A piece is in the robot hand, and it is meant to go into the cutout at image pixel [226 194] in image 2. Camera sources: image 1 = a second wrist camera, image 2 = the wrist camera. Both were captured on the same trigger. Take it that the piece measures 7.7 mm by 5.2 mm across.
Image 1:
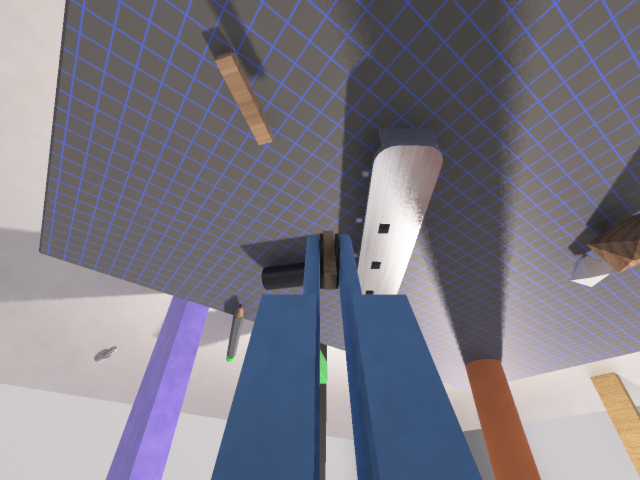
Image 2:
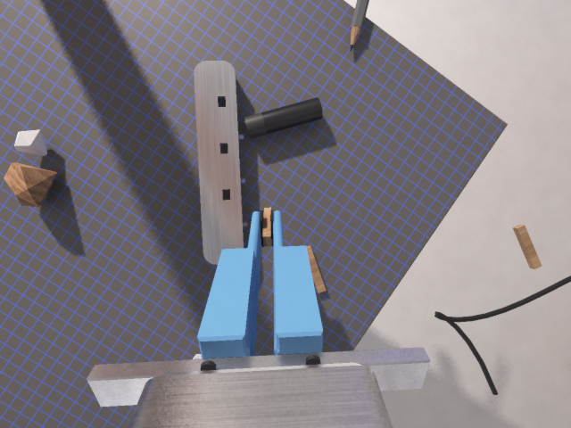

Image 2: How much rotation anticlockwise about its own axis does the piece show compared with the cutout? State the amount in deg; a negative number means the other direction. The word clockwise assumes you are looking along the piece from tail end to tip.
0
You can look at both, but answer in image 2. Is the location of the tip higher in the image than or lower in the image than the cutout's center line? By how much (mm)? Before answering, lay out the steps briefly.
Tip at (267,212), cutout at (226,194)
Gap along the axis ≈ 20.3 mm
Pushed straight in, it lands at (268,211)
Its miss has a component of 16.8 px toward the bottom of the picture
Scale that way ≈ 1.21 px/mm
Offset = 16.8 / 1.21 = 13.9 mm
Answer: Lower, 13.9 mm
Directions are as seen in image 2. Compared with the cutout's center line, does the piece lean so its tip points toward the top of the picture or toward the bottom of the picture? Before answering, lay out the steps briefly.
Tip at (267,212)
30 mm back along its center line: (267,231)
If it were straight, that would be at (267,213)
The difference has a component of 18.7 px toward the bottom of the picture
At about 1.51 px/mm, that's 18.7 / 1.51 = 12.4 mm
Its tail end leans asin(12.4 / 30) = 24° that way, so its tip points toward the top of the picture
Answer: Up
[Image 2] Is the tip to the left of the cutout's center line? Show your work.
Tip at (267,212), cutout at (226,194)
Gap along the axis ≈ 20.3 mm
Pushed straight in, it lands at (268,211)
Its miss has a component of 41.6 px to the right
Scale that way ≈ 1.21 px/mm
Offset = 41.6 / 1.21 = 34.4 mm
Answer: No
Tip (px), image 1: (327,236)
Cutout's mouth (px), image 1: (383,228)
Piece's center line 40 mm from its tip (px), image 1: (330,278)
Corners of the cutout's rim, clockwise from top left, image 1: (379,223), (390,223), (388,233), (377,233)
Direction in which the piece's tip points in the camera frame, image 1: [0.00, -0.43, 0.90]
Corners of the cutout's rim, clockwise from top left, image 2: (222,189), (229,189), (230,199), (222,200)
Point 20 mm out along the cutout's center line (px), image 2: (222,193)
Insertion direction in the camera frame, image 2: [-0.06, -0.03, 1.00]
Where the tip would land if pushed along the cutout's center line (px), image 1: (328,209)
